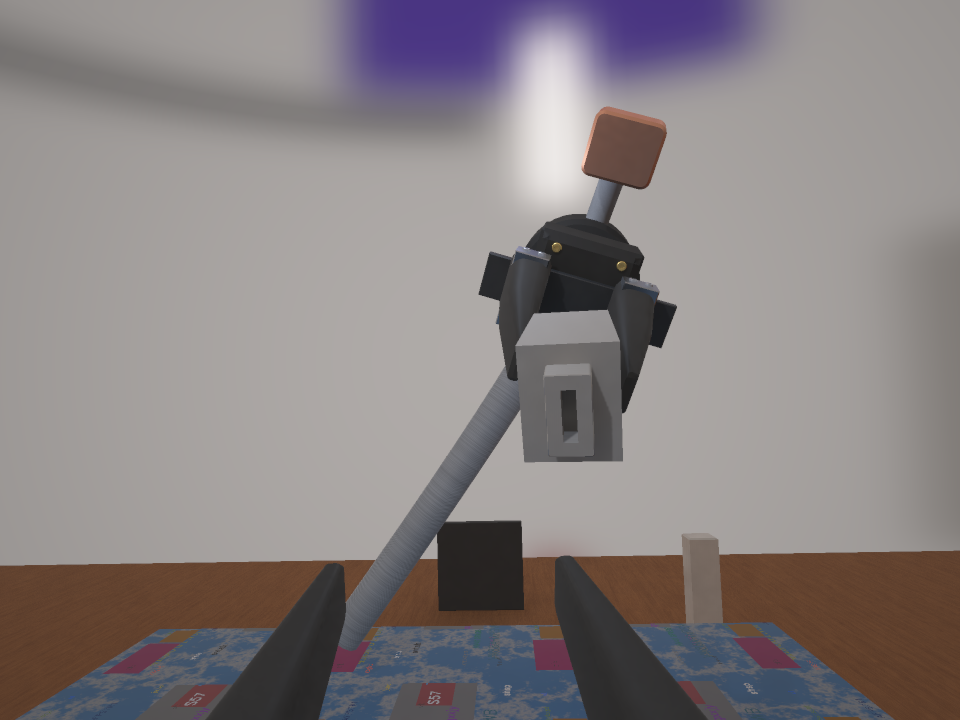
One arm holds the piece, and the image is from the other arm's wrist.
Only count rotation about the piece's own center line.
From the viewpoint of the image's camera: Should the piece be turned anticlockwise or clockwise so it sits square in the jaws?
clockwise
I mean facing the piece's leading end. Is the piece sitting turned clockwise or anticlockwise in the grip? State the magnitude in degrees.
anticlockwise, 20 deg
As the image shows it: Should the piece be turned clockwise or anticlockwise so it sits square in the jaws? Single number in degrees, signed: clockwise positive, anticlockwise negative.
+20
